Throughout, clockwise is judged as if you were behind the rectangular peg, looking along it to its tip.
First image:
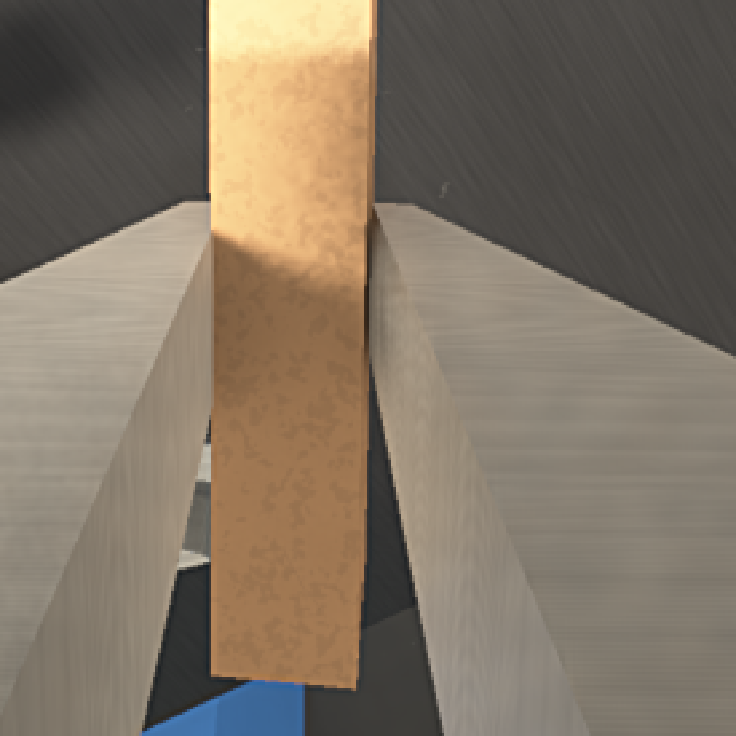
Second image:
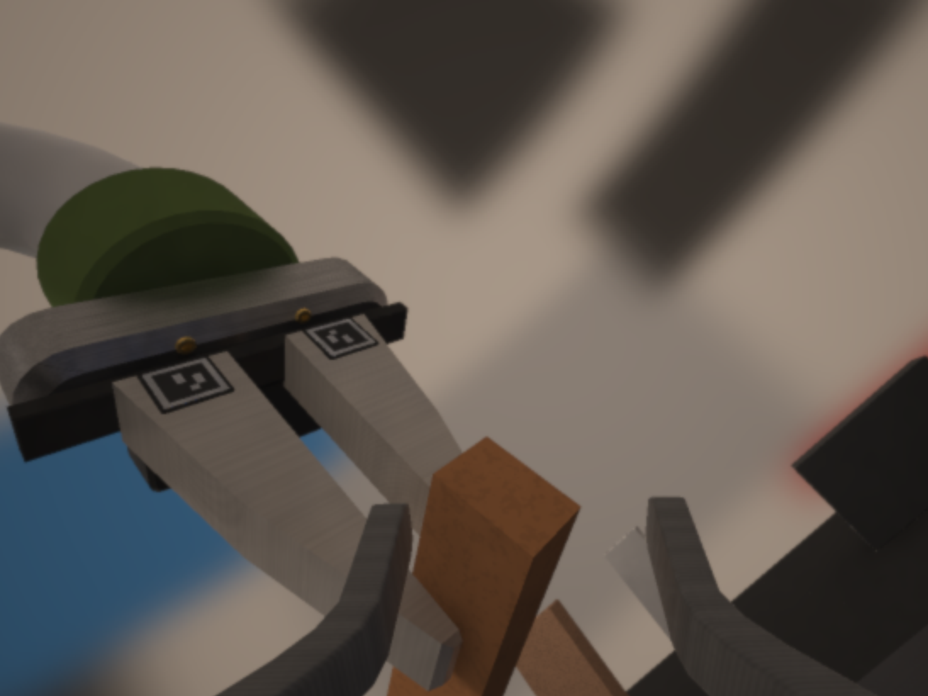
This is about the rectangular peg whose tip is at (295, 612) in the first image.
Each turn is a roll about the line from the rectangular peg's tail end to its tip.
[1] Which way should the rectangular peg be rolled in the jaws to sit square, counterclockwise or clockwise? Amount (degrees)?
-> Counterclockwise, 6°
